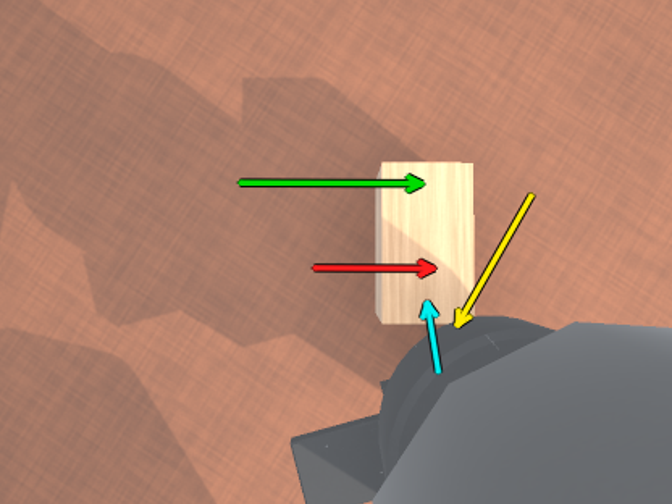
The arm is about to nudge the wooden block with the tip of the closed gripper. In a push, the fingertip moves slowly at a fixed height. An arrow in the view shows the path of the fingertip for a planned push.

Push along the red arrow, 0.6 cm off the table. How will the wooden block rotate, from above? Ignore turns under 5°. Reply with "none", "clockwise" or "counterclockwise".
counterclockwise
